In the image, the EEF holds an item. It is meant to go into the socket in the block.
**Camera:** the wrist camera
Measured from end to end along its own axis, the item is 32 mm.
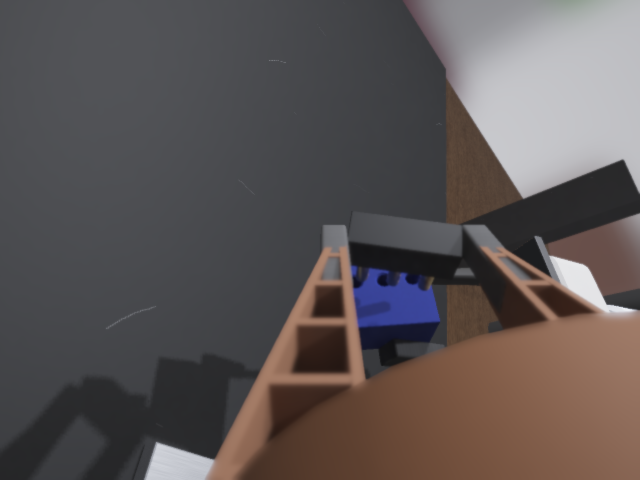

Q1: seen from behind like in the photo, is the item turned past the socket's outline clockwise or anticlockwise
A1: clockwise
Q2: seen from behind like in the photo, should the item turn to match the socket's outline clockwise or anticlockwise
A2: anticlockwise
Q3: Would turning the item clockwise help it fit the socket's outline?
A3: No.
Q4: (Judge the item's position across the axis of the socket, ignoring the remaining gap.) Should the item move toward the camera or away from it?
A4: away
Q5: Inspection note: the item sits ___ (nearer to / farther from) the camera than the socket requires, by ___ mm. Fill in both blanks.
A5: Nearer to, 6.0 mm
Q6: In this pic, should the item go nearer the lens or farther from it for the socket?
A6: Farther
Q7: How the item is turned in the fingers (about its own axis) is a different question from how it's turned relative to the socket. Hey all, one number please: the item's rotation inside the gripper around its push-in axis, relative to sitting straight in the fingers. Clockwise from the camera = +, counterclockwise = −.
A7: 9°
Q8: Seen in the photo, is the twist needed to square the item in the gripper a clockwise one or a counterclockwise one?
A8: It's a counterclockwise twist.
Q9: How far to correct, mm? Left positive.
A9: 3.6 mm
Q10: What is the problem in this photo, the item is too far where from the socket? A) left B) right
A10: B
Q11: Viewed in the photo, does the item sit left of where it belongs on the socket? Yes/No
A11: No
